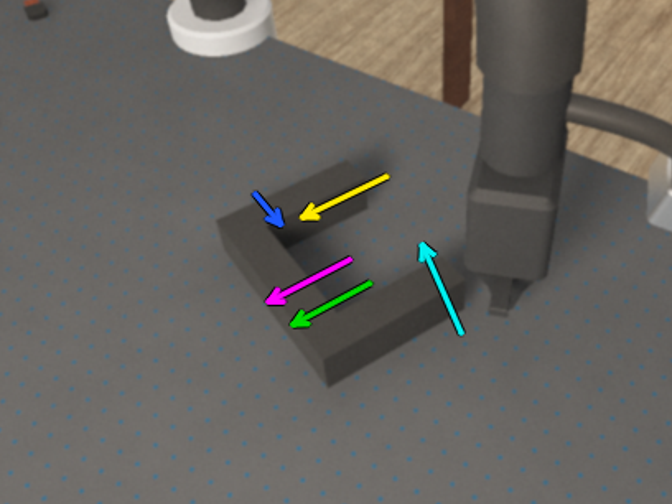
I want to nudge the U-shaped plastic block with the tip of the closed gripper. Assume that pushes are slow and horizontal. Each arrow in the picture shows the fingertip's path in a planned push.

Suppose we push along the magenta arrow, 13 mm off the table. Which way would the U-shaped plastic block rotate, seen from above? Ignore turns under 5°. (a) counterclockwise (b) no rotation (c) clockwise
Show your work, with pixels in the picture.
The push goes from (350, 259) to (268, 301).
In the picture, it goes mostly left.
The center of mass is at (322, 272).
The push's line passes through the center of mass.
Pushing left, through the center of mass, slides it with almost no turn.
Answer: b
